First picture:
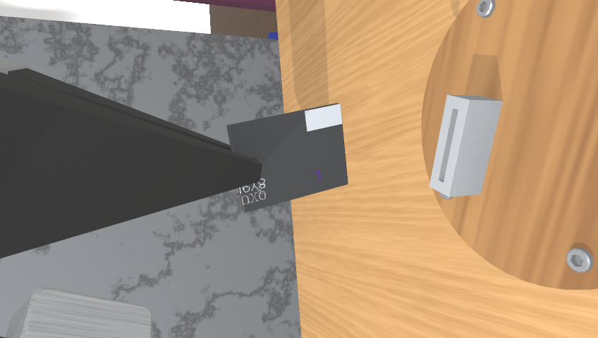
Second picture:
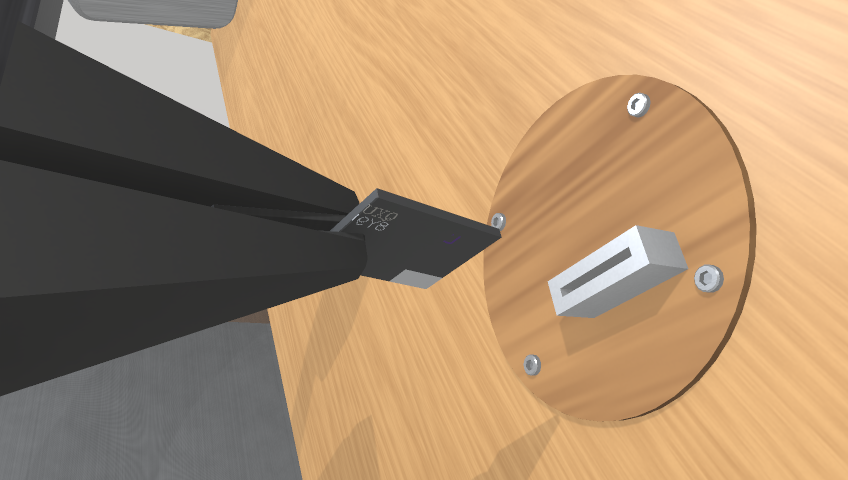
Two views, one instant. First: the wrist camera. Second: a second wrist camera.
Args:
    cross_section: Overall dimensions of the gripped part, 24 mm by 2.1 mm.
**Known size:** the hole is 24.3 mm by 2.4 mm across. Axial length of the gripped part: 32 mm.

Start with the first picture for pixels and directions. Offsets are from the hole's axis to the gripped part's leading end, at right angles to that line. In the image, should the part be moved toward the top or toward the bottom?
Bottom
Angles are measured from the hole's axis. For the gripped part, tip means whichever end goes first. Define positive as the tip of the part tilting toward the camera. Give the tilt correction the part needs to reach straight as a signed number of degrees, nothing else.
-3.0
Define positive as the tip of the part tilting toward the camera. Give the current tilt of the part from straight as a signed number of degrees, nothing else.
3.0
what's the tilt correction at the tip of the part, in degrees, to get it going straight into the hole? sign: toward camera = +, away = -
-3.0°
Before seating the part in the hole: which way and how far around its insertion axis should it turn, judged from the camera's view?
clockwise 3.9°
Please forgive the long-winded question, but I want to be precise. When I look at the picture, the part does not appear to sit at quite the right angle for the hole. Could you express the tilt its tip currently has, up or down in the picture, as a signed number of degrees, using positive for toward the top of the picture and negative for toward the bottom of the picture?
+11.2°
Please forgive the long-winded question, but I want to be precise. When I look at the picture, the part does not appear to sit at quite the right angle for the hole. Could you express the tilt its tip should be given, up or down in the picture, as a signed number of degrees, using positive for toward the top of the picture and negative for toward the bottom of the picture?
-11.2°
